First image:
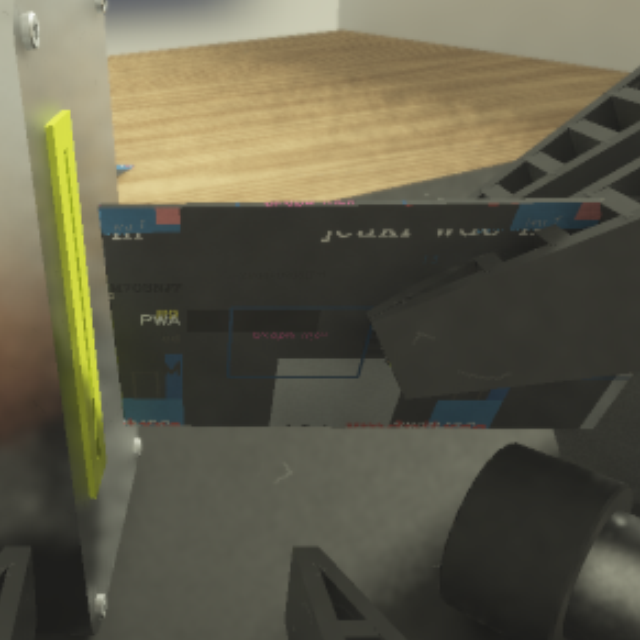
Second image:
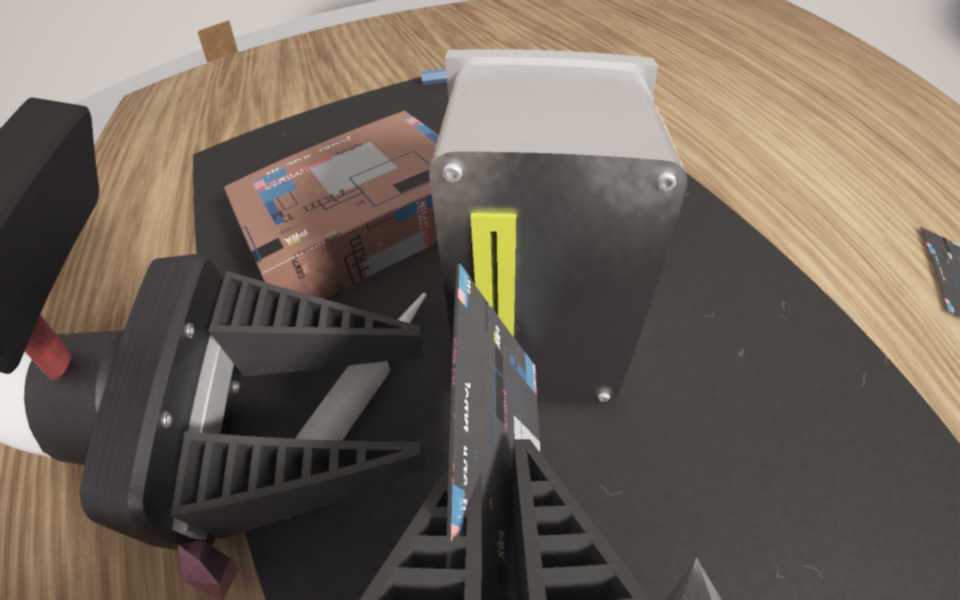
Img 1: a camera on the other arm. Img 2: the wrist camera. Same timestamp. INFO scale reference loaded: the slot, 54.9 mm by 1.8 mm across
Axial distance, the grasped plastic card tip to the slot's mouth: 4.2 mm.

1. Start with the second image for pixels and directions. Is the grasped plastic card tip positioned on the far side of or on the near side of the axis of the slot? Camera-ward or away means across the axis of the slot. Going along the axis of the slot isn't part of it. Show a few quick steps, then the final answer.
The second image: leading end at (501, 321), slot at (495, 302)
The first image: leading end at (113, 332), slot at (84, 319)
Let g be the gap along the axis, d the offset away from the second image's camera, and s the offset to the right in the second image
s ≈ 2.0 mm
In the second image it looks 5.3 mm out along the axis: 0.76 g + 0.65 d - 0.01 s = 5.3
In the first image it looks 2.2 mm across the axis (down is positive): 0.92 d - 0.39 s = 2.2
Solving: g = 4.2 mm, d = 3.2 mm
=> Far side
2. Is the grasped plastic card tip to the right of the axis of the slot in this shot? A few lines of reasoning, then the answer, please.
Leading end at (501, 321), slot at (495, 302)
Gap along the axis ≈ 4.2 mm
Pushed straight in, it lands at (501, 310)
Its miss has a component of 6.9 px right
Scale that way ≈ 3.43 px/mm
Offset = 6.9 / 3.43 = 2.0 mm
=> Yes
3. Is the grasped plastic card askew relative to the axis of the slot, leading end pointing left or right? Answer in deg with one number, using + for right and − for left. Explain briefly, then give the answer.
Leading end at (501, 321)
50 mm back along its center line: (505, 490)
If it were straight, that would be at (489, 488)
The difference has a component of 15.7 px right
At about 4.24 px/mm, that's 15.7 / 4.24 = 3.7 mm
Its back end leans asin(3.7 / 50) = 4° that way, so its leading end points left
=> -4
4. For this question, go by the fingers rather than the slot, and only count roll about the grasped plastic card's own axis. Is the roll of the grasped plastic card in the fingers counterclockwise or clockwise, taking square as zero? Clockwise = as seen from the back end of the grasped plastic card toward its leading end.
Counterclockwise
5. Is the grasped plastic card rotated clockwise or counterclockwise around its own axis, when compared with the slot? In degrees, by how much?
Counterclockwise, 23 degrees
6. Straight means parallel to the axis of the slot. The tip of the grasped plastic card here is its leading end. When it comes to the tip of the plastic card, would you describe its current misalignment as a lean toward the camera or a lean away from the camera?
Toward
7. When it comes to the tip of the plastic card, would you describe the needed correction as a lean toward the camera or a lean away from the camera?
Away
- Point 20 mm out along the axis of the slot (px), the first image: (208, 319)
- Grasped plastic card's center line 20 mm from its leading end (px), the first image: (236, 332)
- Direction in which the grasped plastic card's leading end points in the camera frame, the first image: [-1.00, 0.00, 0.07]
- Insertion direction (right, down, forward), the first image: [-0.99, 0.00, 0.15]
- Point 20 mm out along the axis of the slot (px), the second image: (491, 360)
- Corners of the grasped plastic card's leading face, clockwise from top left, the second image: (459, 267), (462, 266), (533, 363), (530, 363)
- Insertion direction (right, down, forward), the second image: [0.07, -0.77, 0.63]
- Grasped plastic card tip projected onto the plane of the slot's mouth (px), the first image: (88, 332)
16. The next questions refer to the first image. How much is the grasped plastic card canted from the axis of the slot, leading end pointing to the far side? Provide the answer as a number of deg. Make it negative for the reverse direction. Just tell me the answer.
-5
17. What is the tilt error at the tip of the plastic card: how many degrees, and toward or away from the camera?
5° toward the camera
